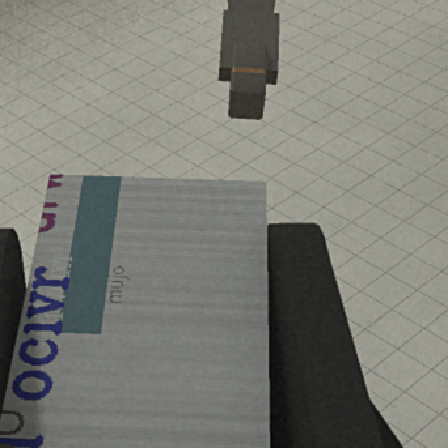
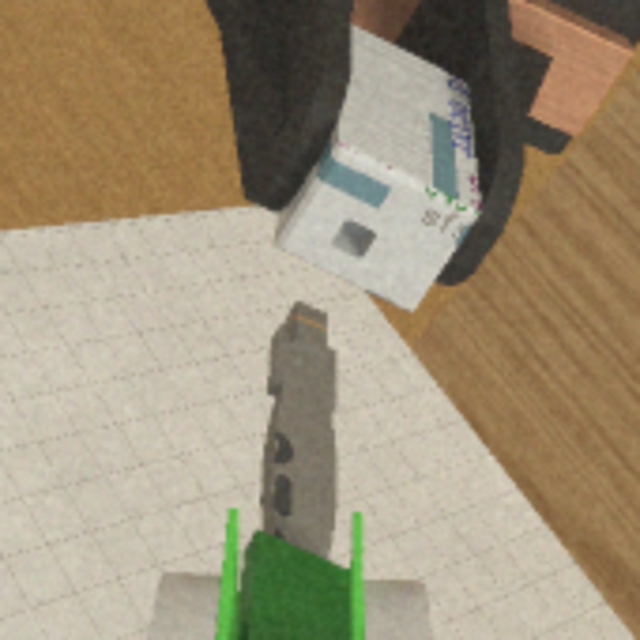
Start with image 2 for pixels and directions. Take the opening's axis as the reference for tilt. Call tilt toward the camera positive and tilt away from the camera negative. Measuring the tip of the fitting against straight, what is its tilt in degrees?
-6°
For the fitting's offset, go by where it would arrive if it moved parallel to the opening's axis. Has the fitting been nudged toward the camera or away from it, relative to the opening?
Toward it
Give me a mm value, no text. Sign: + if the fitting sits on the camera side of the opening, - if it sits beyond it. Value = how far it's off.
4.1
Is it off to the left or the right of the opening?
left
